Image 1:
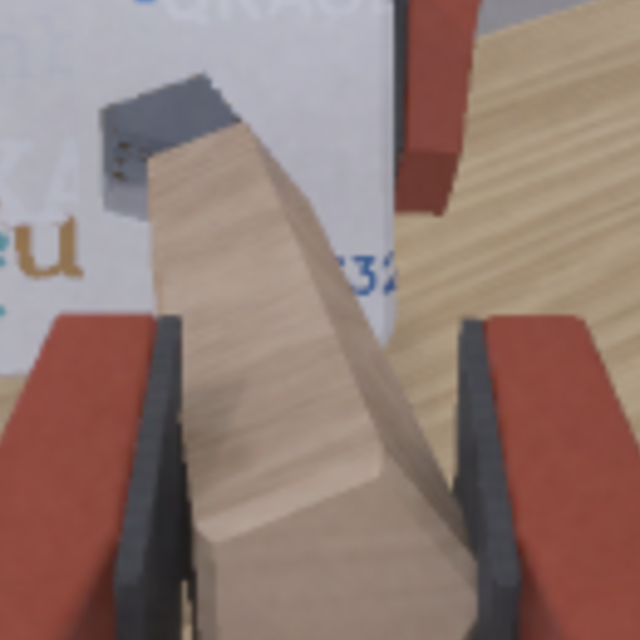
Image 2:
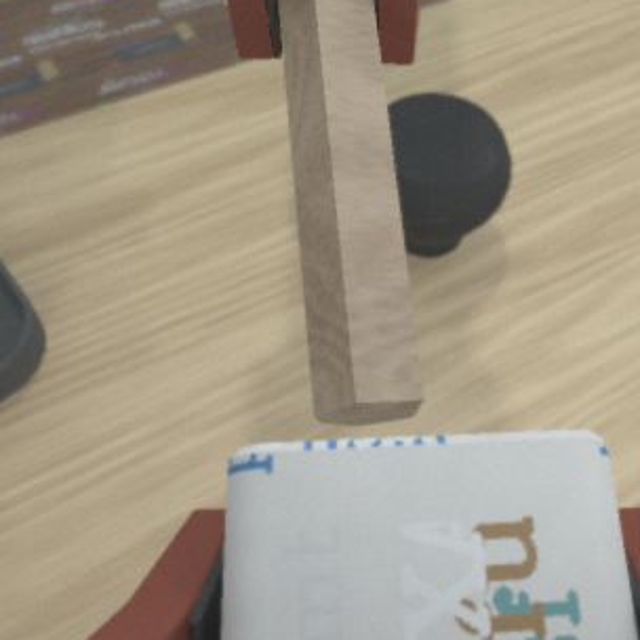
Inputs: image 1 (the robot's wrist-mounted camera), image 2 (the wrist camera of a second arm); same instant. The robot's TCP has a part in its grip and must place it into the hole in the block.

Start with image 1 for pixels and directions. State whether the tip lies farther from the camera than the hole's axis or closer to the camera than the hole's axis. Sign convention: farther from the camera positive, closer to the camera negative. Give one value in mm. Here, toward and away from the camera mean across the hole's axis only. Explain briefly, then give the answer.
Image 1: tip at [220, 203], hole at [177, 159]
Image 2: tip at [374, 417], hole at [407, 472]
Let g be the gap along the axis, d the offset away from image 1's camera, and s the offset to the right in image 1
s ≈ 4.6 mm
In image 1 it looks 4.3 mm out along the axis: 0.33 g + 0.94 d - 0.03 s = 4.3
In image 2 it looks 8.8 mm out along the axis: 0.98 g - 0.21 d = 8.8
Solving: g = 9.3 mm, d = 1.5 mm
Answer: 1.5
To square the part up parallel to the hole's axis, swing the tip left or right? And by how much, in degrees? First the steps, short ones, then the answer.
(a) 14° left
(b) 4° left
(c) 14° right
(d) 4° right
Tip at [220, 203]
50 mm back along its center line: [263, 357]
If it were straight, that would be at [219, 437]
The difference has a component of 41.3 px right
At about 12.97 px/mm, that's 41.3 / 12.97 = 3.2 mm
Its tail end leans asin(3.2 / 50) = 4° that way, so its tip points left
Answer: d
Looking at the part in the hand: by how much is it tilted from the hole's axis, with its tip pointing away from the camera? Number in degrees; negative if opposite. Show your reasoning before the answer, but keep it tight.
Tip at [220, 203]
50 mm back along its center line: [263, 357]
If it were straight, that would be at [219, 437]
The difference has a component of 77.2 px closer to the camera
At about 12.11 px/mm, that's 77.2 / 12.11 = 6.4 mm
Its tail end leans asin(6.4 / 50) = 7° that way, so its tip points farther from the camera
Answer: 7
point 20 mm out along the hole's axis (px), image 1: [173, 227]
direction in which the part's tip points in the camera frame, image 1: [-0.14, -0.05, 0.99]
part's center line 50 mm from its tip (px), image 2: [343, 133]
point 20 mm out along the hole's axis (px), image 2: [400, 348]
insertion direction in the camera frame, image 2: [0.07, 0.92, -0.40]
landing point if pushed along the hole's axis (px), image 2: [376, 476]
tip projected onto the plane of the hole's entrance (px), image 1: [220, 173]
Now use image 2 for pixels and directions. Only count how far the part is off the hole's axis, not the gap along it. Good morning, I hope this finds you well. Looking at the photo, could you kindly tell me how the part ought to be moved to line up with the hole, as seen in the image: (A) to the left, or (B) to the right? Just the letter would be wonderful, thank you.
B
